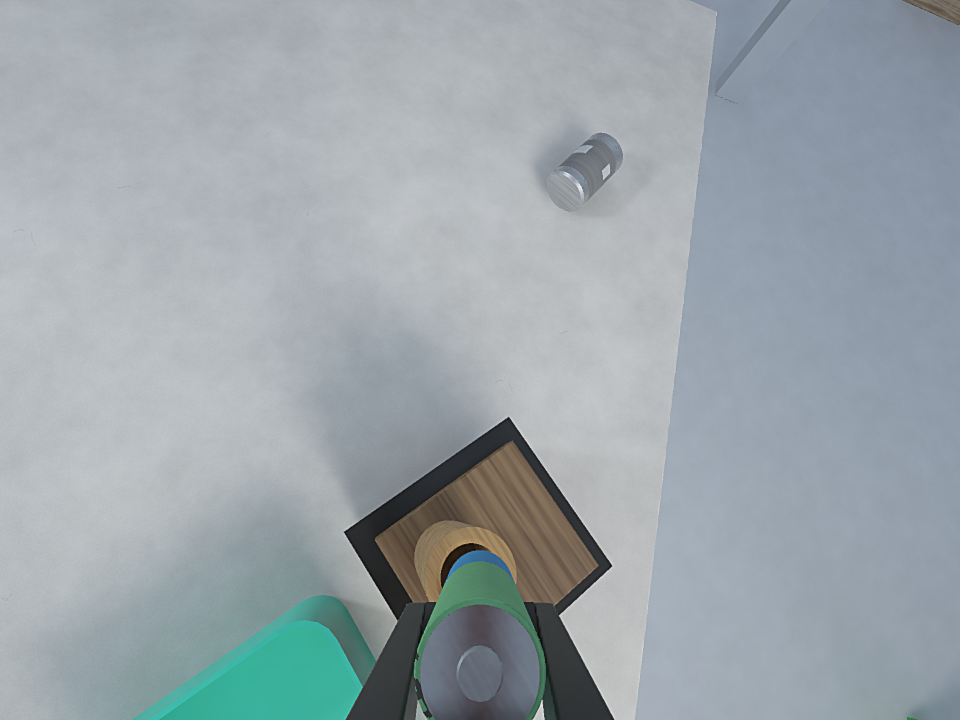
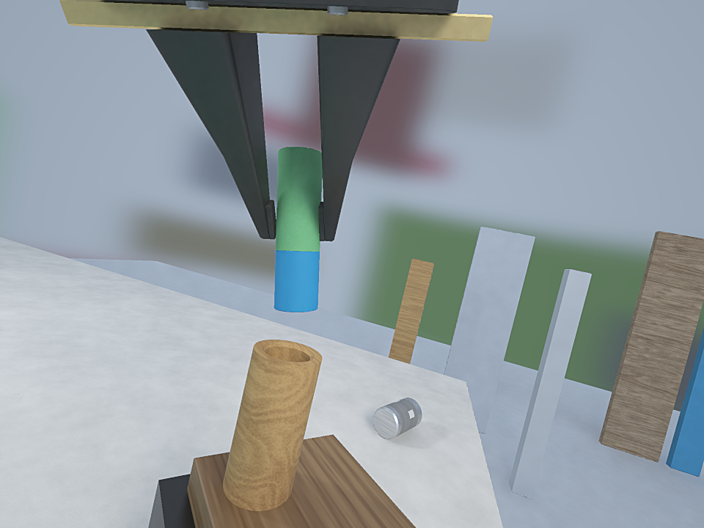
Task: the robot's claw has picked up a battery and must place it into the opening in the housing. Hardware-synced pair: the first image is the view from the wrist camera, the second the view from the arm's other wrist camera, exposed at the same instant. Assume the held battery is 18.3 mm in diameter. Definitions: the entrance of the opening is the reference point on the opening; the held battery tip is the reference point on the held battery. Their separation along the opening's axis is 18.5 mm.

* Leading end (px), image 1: (480, 586)
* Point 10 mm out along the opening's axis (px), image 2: (293, 328)
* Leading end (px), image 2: (296, 308)
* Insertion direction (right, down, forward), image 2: [-0.23, 0.97, 0.04]
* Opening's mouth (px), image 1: (471, 576)
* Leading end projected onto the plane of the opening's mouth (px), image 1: (468, 575)
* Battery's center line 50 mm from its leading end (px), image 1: (480, 639)
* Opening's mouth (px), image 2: (288, 351)

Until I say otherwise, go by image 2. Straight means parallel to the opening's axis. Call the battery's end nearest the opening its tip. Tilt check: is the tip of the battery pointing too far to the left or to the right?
right

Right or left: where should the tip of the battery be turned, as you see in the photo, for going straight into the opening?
left
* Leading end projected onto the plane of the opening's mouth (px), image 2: (286, 350)
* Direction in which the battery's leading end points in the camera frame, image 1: [0.00, 0.30, 0.95]

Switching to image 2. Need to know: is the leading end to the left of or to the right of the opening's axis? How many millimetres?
Left, 0.9 mm

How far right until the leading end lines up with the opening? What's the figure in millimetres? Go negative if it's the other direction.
0.9
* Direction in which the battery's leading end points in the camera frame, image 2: [-0.04, 1.00, 0.05]

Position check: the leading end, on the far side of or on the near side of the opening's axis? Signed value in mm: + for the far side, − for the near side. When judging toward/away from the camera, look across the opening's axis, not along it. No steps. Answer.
0.4
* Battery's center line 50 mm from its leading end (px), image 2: (299, 189)
